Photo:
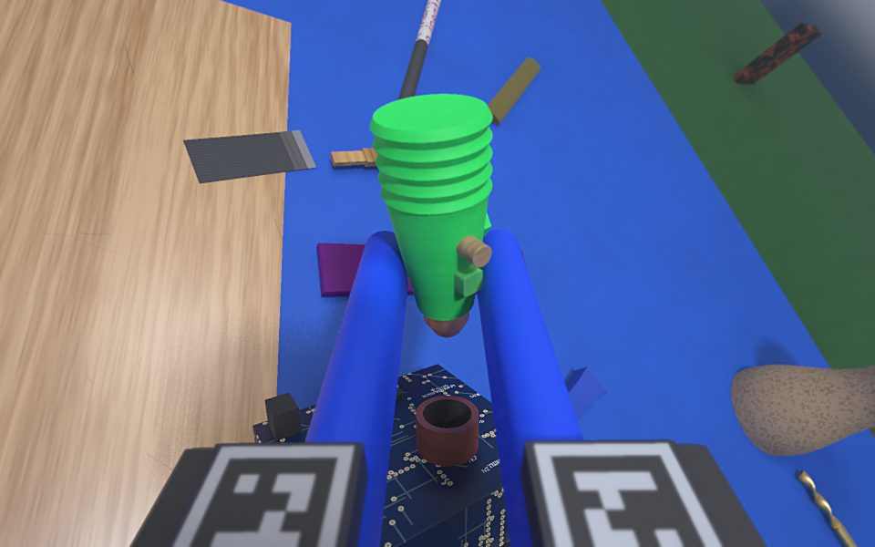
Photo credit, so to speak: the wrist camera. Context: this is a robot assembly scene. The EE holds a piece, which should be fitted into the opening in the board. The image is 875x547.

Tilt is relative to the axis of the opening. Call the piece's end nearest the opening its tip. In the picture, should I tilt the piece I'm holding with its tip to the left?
Yes
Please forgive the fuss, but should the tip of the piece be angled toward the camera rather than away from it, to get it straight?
Yes
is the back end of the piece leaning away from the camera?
no
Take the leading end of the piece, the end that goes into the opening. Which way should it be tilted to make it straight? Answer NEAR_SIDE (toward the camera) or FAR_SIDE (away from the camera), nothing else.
NEAR_SIDE
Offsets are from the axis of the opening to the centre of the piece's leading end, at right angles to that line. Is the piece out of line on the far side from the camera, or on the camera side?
On the far side from the camera, 2 mm.
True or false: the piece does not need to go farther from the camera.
True
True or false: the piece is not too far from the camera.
False
